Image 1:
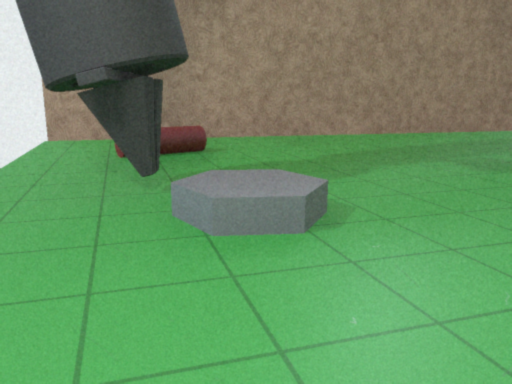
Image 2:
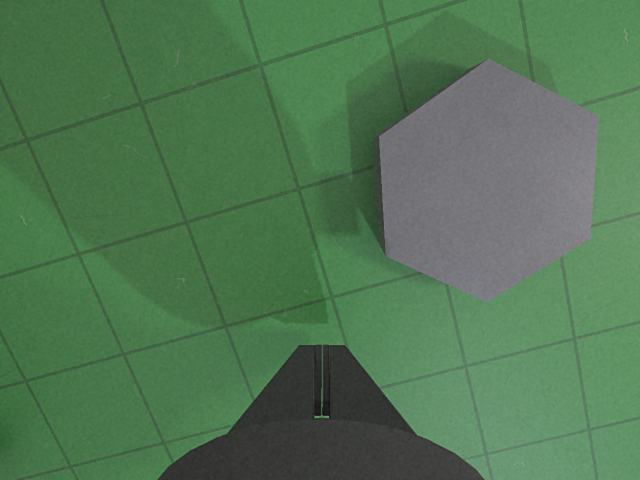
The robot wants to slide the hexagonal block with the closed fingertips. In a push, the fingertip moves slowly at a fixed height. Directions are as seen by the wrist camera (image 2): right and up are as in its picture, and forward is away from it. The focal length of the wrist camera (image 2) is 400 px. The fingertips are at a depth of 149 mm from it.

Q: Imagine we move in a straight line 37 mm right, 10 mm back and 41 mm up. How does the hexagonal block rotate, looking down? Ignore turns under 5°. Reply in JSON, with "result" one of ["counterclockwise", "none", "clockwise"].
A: {"result": "none"}
